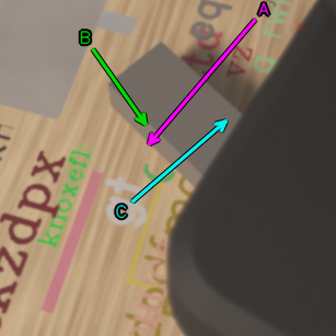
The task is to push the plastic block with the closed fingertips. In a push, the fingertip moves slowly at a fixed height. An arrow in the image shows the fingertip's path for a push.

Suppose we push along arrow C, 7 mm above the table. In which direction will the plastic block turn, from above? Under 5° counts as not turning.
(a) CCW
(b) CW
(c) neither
a
